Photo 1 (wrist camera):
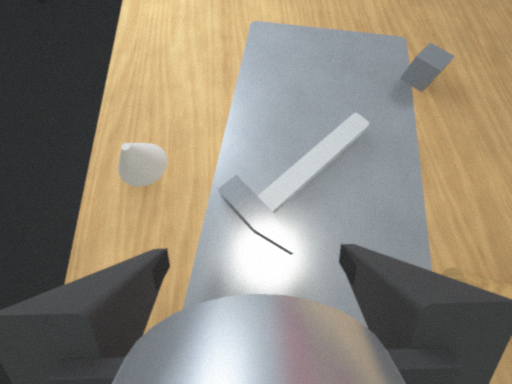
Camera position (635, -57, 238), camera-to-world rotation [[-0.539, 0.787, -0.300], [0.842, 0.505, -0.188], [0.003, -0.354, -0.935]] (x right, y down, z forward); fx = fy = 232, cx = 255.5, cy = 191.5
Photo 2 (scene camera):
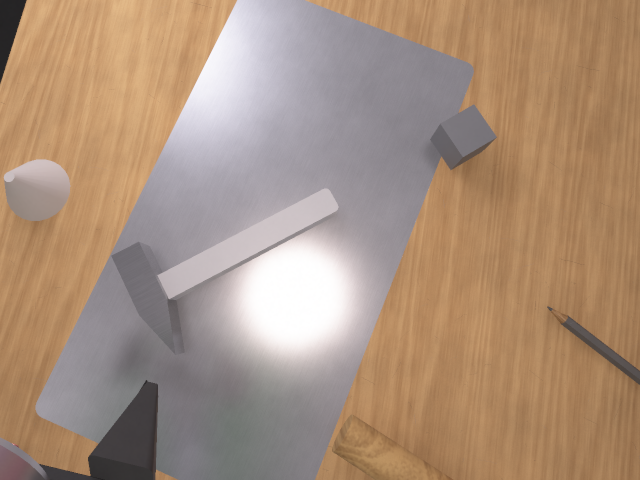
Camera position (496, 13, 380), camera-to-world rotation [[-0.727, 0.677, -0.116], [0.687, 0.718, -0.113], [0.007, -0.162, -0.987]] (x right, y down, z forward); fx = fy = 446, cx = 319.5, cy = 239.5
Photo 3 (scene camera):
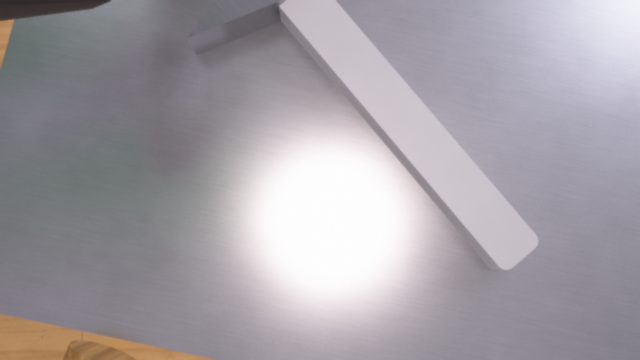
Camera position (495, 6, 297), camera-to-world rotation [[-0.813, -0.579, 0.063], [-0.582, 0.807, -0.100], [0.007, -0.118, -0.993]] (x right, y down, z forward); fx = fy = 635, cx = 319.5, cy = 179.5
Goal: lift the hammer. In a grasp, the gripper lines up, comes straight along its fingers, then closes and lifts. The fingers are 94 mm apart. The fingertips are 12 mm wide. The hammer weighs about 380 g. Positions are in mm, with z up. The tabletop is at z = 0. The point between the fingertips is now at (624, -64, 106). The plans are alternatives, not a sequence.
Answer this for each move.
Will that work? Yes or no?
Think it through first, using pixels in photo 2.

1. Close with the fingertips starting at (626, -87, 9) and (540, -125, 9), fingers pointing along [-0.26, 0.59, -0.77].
Open fingertips: (116, 334) and (167, 229)
Their height above the table: 9 mm
Way in: clear.
The fingers overlap it by 25 mm from their tips.
Width at the pads: 40 mm
Once gripped, the pads press on it head-on.
Weight: about 380 g
Center of mass: (160, 286)
The pads can hold that.
Answer: Yes

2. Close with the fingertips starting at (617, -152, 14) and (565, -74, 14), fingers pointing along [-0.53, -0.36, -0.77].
Open fingertips: (70, 268) and (181, 293)
Their height above the table: 14 mm
Way in: a finger hits the hammer at (180, 293).
Answer: No
